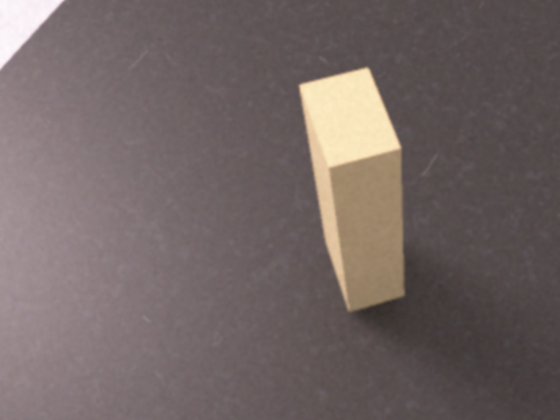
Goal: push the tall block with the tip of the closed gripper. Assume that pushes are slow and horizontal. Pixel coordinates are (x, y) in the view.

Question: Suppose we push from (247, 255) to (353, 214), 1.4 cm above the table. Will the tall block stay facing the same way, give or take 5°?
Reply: No
